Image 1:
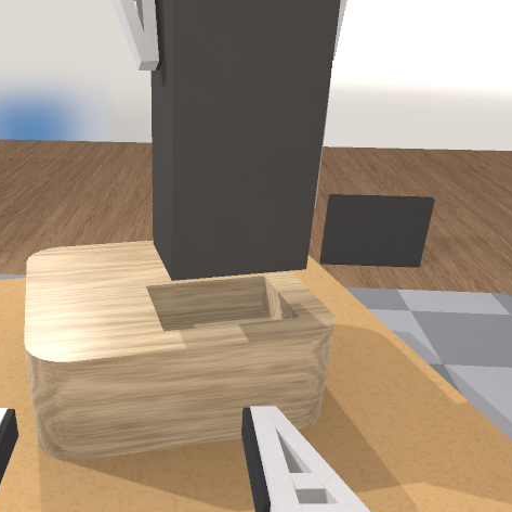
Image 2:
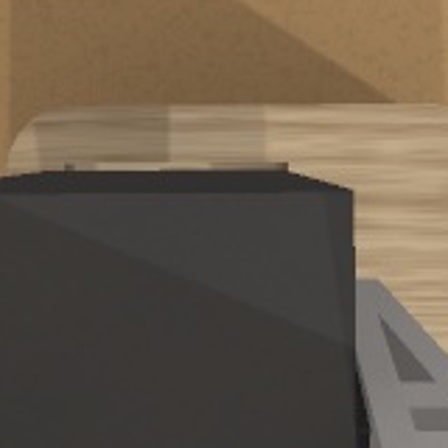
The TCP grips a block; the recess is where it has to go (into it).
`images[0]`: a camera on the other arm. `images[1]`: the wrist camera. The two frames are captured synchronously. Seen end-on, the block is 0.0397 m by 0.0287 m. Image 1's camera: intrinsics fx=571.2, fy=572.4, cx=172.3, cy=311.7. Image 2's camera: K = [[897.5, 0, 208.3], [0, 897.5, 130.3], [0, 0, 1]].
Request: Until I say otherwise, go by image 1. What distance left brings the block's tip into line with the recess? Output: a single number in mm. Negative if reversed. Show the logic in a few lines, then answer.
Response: Tip at [225, 255], recess at [218, 300]
Gap along the axis ≈ 15.1 mm
Pushed straight in, it lands at [223, 300]
Its miss has a component of 4.6 px right
Scale that way ≈ 3.18 px/mm
Offset = 4.6 / 3.18 = 1.4 mm
So: 1.4

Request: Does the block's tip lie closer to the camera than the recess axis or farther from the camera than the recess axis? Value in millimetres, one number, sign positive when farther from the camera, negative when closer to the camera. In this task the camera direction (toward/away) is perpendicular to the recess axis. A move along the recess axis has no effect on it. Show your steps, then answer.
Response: Tip at [225, 255], recess at [218, 300]
Gap along the axis ≈ 15.1 mm
Pushed straight in, it lands at [223, 300]
Its miss has a component of 0.9 px farther from the camera
Scale that way ≈ 1.44 px/mm
Offset = 0.9 / 1.44 = 0.6 mm
So: 0.6

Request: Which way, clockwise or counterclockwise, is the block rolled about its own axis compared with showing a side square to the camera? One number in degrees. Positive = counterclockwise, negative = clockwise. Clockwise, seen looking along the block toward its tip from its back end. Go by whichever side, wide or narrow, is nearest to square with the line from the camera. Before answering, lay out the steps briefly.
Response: Across its tip, its midline runs from [161, 260] to [287, 251]
Square to the camera, that would run from [160, 253] to [292, 258]
So it's rolled about 18° counterclockwise
So: 18
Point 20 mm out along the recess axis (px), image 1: [221, 241]
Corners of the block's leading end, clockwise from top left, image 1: [152, 243], [270, 235], [306, 269], [171, 281]
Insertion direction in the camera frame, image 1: [-0.01, 0.88, 0.47]
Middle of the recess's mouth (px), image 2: [176, 245]
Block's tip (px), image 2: [164, 255]
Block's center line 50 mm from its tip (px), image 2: [143, 308]
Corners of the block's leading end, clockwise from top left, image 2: [46, 170], [282, 169], [283, 340], [46, 342]
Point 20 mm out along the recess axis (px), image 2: [172, 258]
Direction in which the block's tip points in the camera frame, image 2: [0.00, 0.02, 1.00]
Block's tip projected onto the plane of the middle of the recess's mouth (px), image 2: [168, 245]
